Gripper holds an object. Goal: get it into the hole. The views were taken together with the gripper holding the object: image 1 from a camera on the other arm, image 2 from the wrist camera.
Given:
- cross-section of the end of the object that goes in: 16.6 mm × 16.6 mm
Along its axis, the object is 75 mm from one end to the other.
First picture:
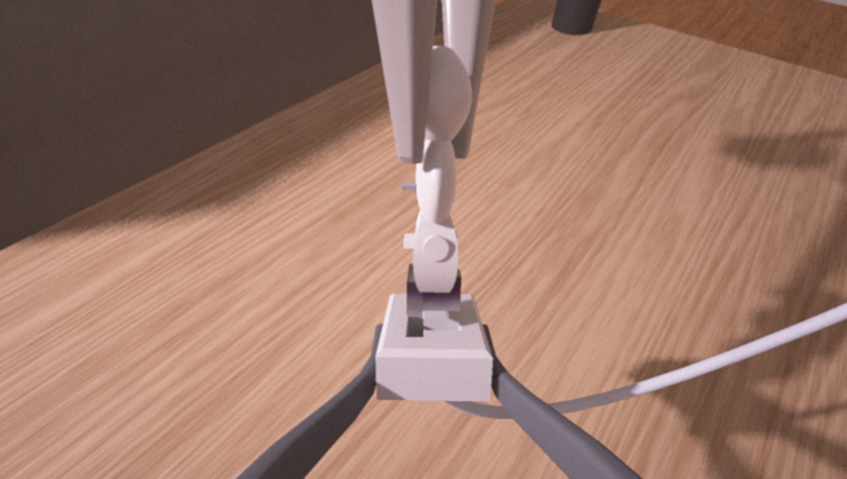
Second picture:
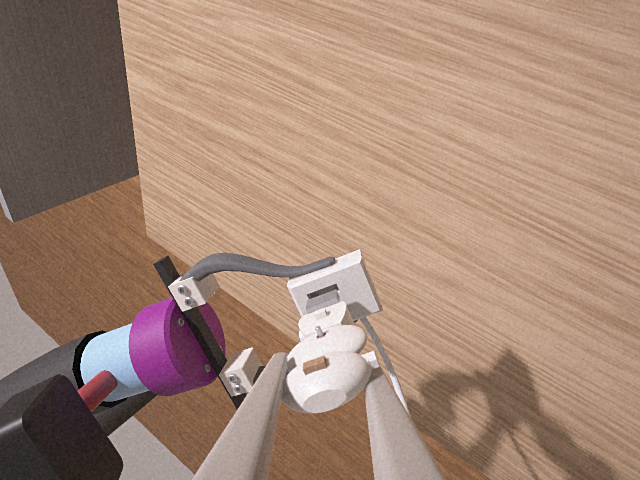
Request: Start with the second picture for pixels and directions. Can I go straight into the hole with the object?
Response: Yes. It's lined up and straight, so push it straight in.
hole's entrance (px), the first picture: (433, 323)
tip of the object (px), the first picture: (433, 305)
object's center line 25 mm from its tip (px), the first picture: (435, 231)
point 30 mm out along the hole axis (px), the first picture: (435, 235)
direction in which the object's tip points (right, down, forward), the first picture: [-0.01, 0.96, 0.26]
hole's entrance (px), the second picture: (327, 302)
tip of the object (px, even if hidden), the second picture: (327, 307)
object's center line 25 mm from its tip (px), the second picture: (326, 330)
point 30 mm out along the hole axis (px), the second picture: (326, 329)
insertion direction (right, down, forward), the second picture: [0.02, -0.28, 0.96]
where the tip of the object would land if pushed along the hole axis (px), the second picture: (327, 302)
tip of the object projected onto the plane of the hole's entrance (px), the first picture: (433, 323)
